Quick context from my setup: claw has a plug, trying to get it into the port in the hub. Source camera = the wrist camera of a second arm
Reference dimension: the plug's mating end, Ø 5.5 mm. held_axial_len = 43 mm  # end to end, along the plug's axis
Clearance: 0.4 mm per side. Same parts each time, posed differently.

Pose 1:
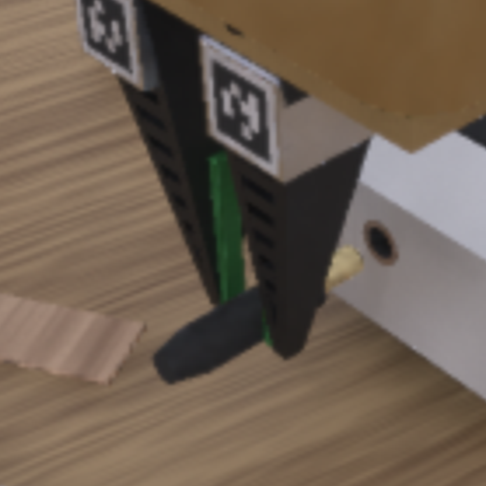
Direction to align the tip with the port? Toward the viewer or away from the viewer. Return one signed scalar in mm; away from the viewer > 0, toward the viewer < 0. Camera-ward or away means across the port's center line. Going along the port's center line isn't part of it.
0.0
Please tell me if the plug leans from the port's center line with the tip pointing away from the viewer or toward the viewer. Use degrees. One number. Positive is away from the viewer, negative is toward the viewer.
0
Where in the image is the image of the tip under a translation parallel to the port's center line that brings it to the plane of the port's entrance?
(380, 243)

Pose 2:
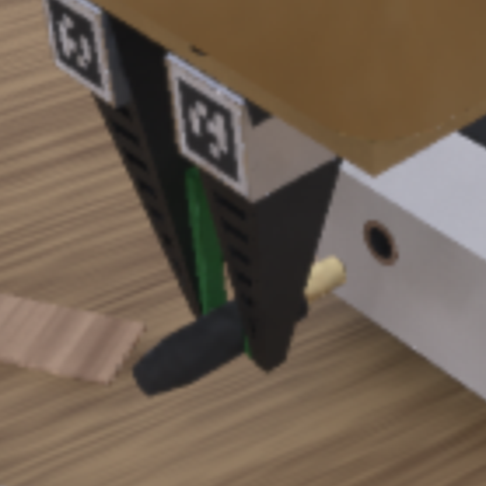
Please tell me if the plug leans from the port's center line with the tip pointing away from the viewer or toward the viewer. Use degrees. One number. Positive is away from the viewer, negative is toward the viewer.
0
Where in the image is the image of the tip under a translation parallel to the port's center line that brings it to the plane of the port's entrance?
(381, 244)

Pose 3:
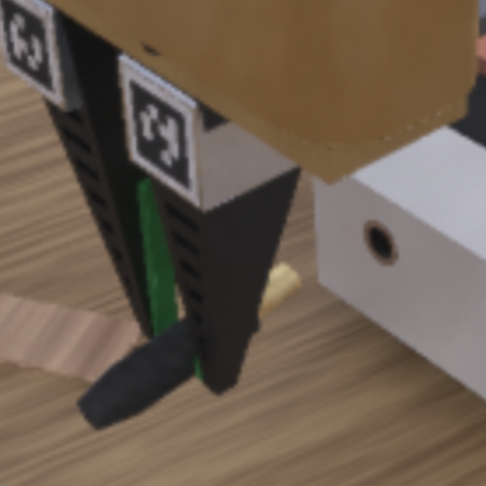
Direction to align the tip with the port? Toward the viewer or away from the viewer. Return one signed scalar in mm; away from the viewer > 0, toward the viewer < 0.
6.4
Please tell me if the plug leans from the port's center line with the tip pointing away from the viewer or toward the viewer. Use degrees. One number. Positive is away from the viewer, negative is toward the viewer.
-4
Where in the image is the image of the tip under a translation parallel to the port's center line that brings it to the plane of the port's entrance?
(389, 220)

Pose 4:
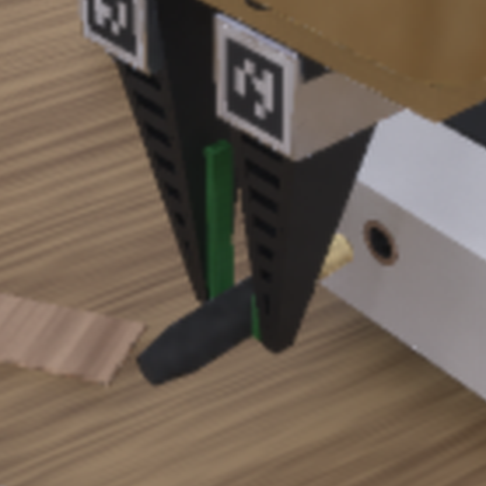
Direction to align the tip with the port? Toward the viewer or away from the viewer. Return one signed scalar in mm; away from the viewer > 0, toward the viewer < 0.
2.8
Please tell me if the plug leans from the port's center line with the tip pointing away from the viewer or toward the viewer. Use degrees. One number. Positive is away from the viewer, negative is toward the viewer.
-7
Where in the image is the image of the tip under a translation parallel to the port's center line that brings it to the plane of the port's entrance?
(380, 226)

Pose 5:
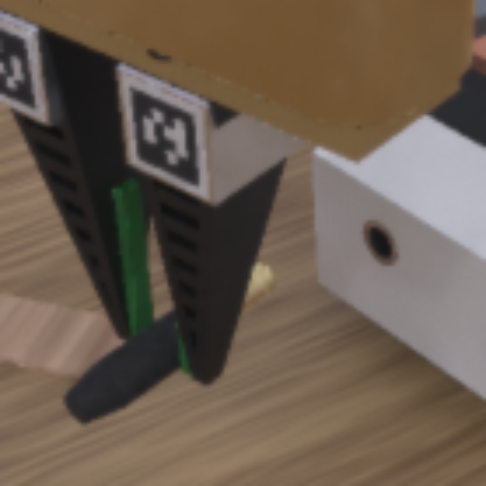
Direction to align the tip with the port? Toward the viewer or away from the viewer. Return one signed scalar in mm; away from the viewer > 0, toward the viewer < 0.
-5.1
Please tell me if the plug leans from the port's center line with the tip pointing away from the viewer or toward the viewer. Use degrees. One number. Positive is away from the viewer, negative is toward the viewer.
-2
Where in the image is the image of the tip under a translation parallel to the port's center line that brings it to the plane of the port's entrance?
(353, 225)

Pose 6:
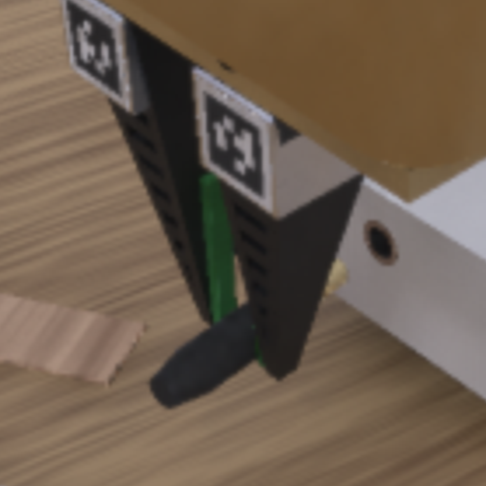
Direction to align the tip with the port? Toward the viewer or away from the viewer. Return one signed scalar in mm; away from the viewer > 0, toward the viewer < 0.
0.2
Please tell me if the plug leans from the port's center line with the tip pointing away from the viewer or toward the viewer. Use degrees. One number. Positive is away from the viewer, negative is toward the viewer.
4
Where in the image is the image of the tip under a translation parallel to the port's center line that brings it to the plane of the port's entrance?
(381, 243)

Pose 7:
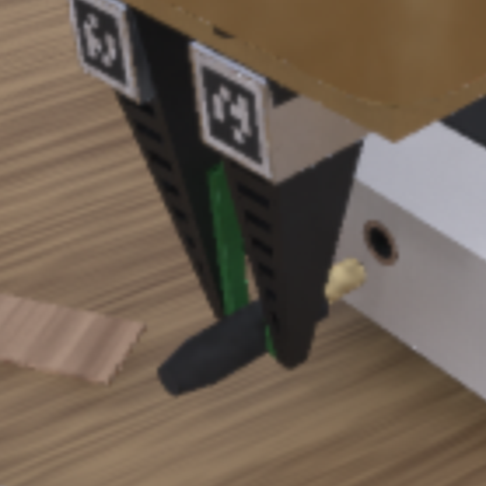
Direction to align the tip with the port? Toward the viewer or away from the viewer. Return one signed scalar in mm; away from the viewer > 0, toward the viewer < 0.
-2.3
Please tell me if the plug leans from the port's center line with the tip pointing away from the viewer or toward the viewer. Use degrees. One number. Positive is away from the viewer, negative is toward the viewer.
0
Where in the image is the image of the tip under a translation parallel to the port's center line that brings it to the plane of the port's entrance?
(380, 256)

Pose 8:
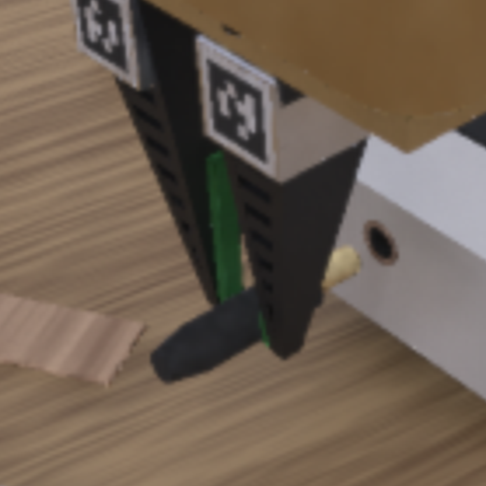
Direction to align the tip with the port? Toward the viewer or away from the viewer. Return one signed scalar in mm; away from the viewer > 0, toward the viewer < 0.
0.1
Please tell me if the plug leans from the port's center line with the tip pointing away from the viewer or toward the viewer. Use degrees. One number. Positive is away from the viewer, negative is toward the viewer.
0
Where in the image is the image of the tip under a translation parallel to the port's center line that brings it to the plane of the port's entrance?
(380, 242)
